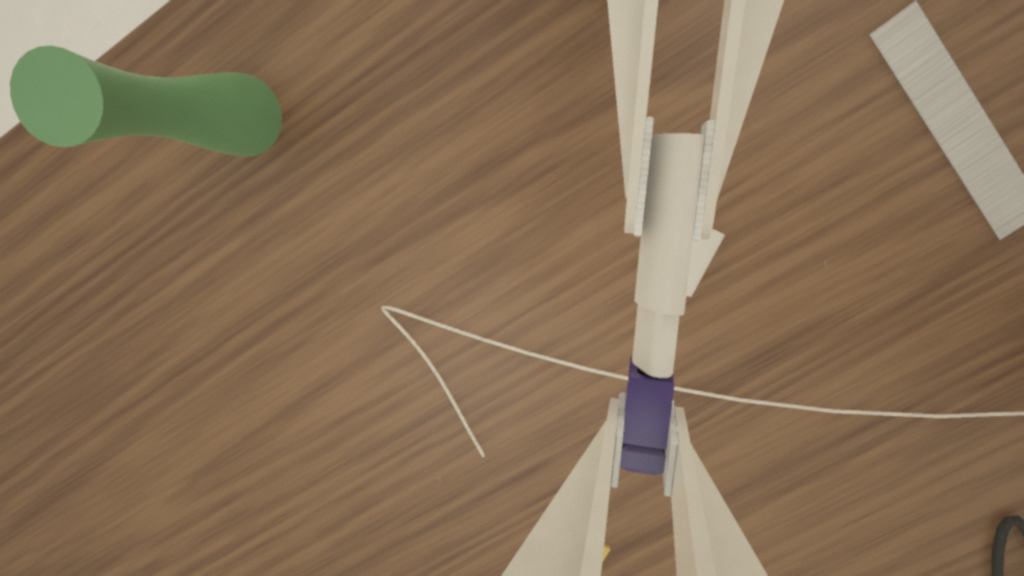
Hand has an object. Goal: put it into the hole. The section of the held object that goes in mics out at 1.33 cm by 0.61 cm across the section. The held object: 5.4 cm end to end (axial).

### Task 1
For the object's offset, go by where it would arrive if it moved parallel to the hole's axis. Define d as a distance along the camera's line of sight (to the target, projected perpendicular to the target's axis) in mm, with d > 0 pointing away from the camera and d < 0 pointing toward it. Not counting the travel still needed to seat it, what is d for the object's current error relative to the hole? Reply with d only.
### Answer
-2.4
